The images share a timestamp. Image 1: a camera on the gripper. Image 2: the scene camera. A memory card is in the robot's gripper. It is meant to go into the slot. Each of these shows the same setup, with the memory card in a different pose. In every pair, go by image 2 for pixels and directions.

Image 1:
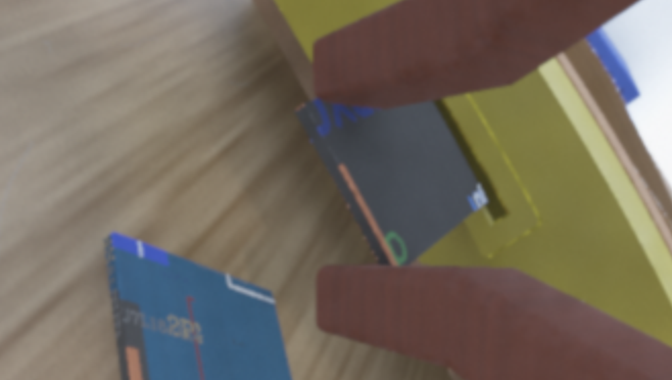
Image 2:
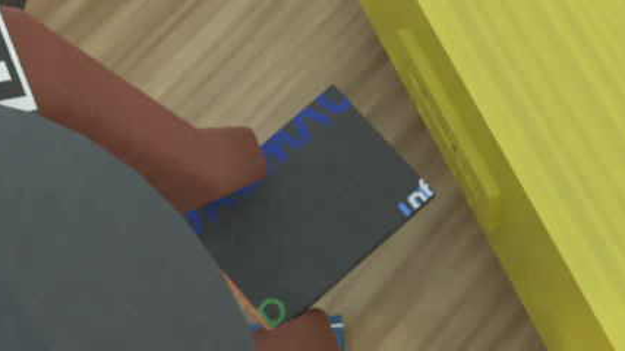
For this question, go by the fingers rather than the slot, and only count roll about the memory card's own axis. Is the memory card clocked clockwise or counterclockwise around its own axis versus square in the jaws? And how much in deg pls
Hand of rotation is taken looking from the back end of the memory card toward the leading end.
Counterclockwise, 22.5°

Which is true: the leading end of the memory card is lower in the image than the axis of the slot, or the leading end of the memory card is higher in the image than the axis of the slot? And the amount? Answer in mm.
Higher, 2.0 mm

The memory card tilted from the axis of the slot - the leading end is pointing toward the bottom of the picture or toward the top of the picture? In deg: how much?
Up, 18.6°
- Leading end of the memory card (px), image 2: (383, 139)
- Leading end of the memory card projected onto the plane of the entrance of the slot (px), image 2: (437, 117)

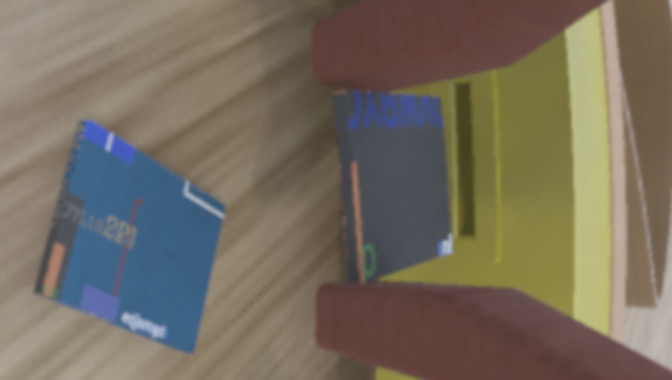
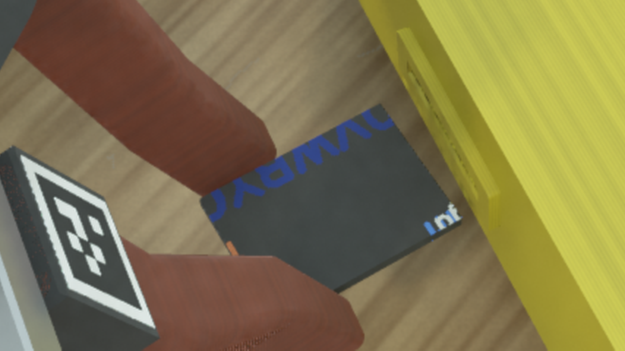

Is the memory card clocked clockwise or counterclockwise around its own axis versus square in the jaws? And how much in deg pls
Counterclockwise, 0.5°

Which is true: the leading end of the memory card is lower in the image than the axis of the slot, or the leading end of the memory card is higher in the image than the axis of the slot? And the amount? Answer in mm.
Lower, 3.4 mm

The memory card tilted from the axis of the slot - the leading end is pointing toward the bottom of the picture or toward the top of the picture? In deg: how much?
Up, 5.8°
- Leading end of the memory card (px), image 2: (420, 162)
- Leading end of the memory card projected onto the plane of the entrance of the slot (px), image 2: (449, 150)

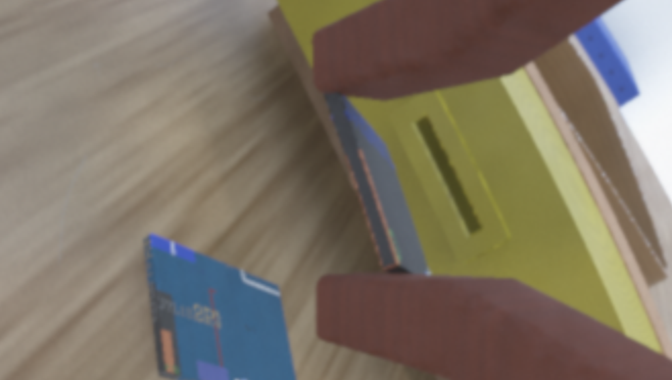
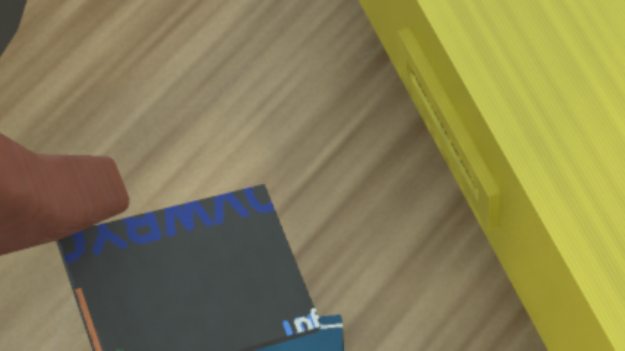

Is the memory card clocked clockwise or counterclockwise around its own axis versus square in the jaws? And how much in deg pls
Counterclockwise, 19.9°

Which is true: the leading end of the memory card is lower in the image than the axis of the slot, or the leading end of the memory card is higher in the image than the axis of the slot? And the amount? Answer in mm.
Lower, 8.9 mm

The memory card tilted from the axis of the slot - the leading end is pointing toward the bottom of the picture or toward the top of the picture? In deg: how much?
Down, 7.7°
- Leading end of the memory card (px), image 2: (291, 256)
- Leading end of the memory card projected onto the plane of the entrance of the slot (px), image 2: (468, 181)

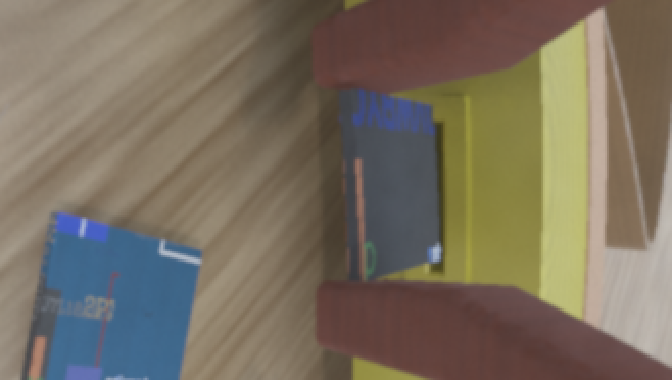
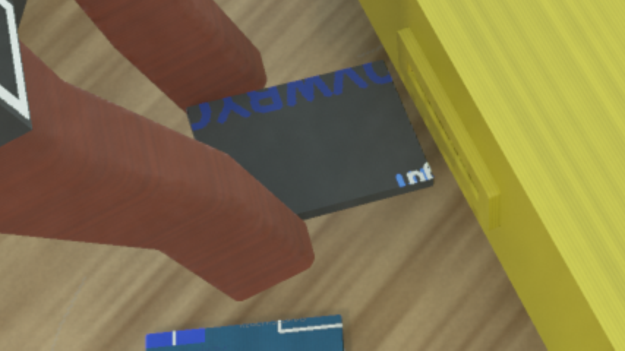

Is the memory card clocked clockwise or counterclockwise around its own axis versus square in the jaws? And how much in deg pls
Counterclockwise, 0.6°

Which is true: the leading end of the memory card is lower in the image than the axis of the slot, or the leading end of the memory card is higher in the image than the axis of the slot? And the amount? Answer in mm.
Higher, 3.1 mm

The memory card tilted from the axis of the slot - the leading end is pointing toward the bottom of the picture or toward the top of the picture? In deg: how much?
Down, 7.8°
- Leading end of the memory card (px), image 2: (408, 120)
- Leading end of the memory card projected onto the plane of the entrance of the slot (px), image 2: (433, 110)

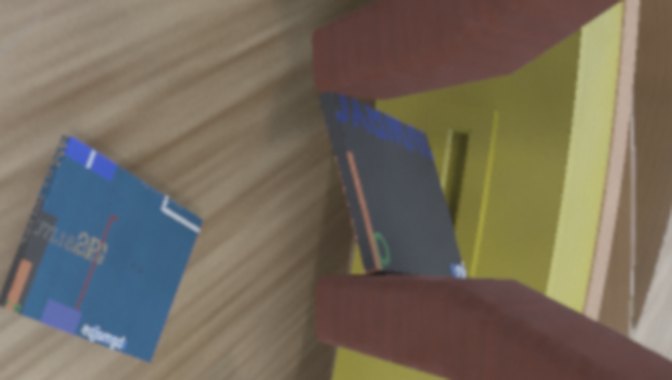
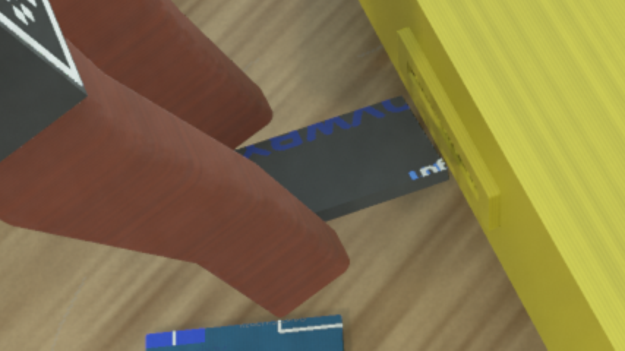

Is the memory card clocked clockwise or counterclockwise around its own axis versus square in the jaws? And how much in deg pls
Counterclockwise, 17.7°

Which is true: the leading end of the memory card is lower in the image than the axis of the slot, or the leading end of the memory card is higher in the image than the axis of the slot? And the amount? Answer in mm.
Higher, 0.1 mm

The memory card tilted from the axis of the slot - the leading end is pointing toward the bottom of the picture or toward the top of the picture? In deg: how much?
Down, 3.9°
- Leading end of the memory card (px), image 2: (425, 135)
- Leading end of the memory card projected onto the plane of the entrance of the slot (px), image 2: (441, 129)
